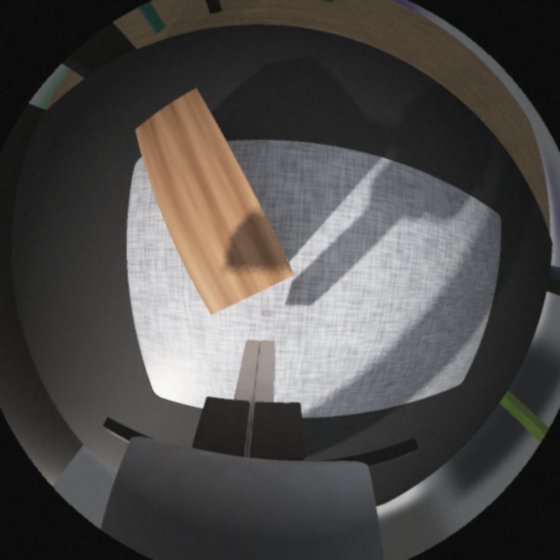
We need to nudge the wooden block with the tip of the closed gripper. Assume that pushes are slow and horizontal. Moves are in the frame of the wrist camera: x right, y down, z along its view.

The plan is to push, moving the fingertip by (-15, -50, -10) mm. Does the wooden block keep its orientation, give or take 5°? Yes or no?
Yes
